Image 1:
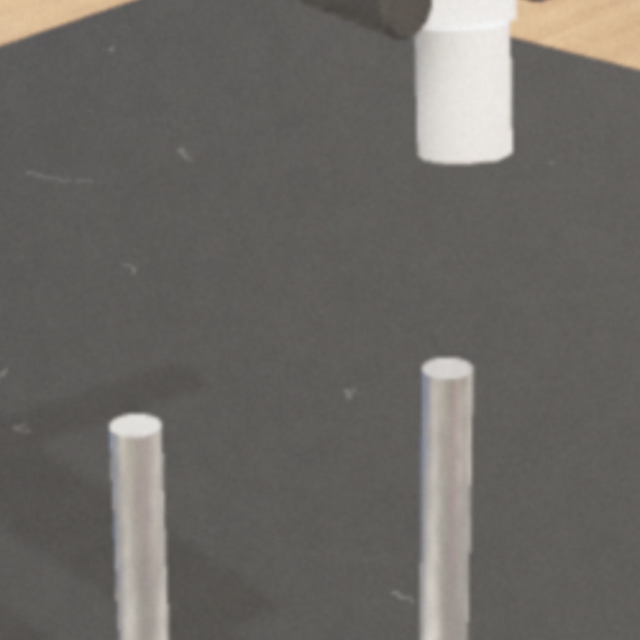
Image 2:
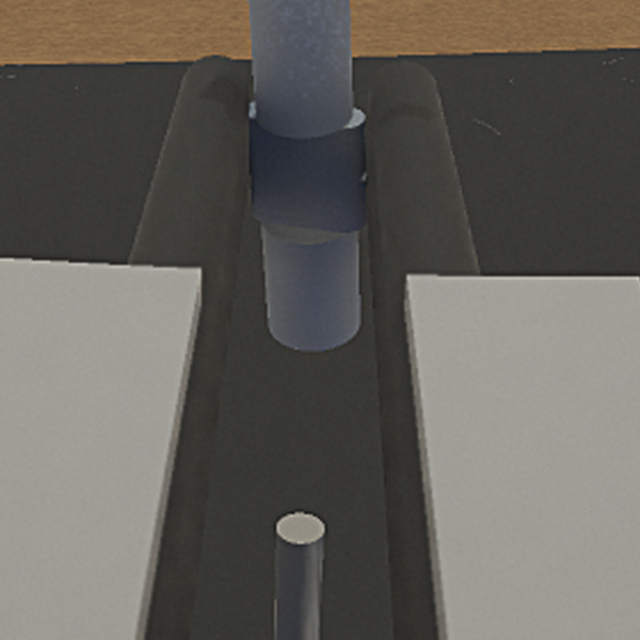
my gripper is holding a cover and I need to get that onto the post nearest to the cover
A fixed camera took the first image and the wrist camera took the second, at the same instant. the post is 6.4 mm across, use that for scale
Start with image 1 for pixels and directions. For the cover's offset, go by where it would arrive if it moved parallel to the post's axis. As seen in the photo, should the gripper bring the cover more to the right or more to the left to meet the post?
It should bring it more to the left.

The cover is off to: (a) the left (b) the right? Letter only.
b

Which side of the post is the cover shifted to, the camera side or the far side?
The camera side, 3 mm.

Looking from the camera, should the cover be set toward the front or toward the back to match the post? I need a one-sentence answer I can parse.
It should be set toward the back.

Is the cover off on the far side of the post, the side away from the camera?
No

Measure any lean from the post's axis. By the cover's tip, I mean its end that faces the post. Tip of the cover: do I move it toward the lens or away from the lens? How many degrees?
Away from the lens, 8°

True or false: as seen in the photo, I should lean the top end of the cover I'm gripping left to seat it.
False

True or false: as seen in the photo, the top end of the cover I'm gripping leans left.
True

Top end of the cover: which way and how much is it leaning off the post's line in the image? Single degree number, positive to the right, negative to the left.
-2°
